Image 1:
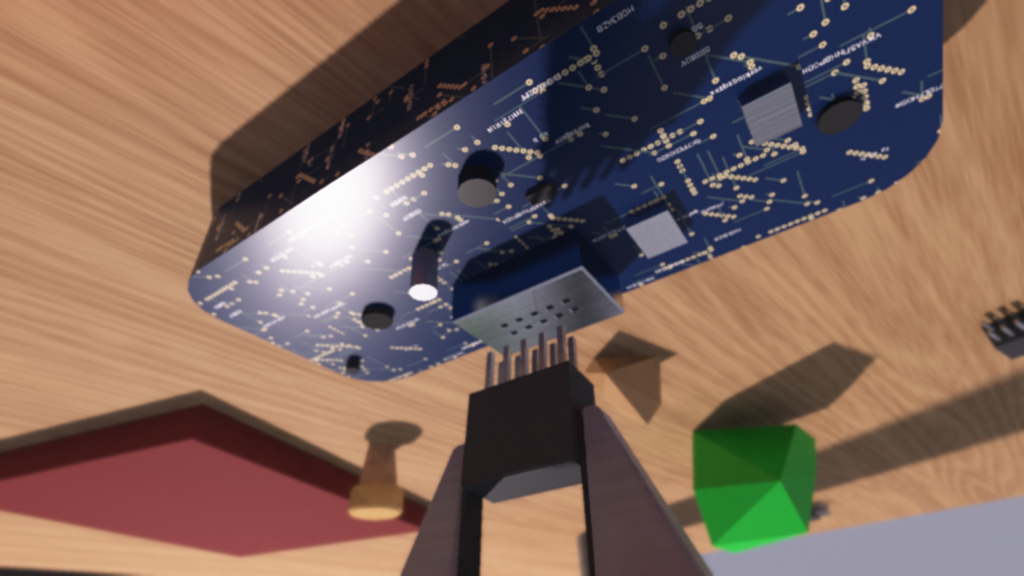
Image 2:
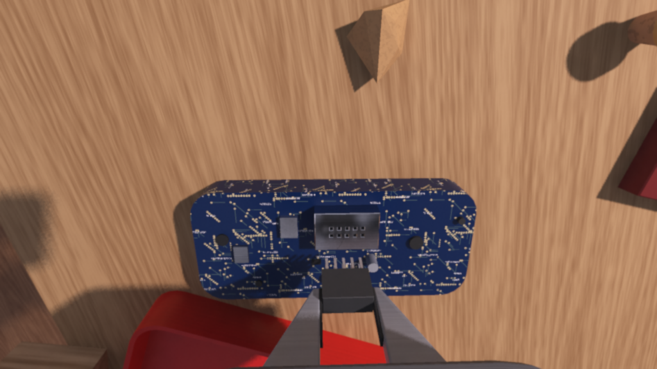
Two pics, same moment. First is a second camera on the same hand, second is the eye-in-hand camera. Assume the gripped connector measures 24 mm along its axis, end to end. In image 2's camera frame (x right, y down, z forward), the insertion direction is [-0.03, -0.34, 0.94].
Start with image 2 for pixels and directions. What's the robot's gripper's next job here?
Swing the gripped connector's tail end 7 degrees towards the camera, pivoting on its tip. Shift the gripped connector 3.5 mm right and 7.9 mm towards the camera. Then guide it straight in.
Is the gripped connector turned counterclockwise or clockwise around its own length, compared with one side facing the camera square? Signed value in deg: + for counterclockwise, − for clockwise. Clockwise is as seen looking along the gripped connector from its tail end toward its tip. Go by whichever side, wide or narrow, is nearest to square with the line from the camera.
-6
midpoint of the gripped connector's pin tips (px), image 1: [530, 346]
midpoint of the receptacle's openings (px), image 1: [539, 318]
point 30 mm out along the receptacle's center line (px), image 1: [553, 474]
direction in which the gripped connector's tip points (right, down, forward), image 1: [0.02, -0.74, 0.67]
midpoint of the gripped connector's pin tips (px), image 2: [343, 262]
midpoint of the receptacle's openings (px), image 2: [347, 232]
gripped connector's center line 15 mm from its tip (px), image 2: [346, 288]
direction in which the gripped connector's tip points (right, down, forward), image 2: [-0.04, -0.46, 0.89]
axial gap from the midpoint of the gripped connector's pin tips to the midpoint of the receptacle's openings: 10.7 mm
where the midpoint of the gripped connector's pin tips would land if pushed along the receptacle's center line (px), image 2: [341, 248]
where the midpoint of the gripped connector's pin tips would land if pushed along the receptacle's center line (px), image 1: [526, 294]
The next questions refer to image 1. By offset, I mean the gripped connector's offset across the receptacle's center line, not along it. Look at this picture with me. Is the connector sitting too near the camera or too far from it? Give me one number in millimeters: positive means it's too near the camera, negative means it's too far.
+8.4 mm
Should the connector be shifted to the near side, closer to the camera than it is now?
No
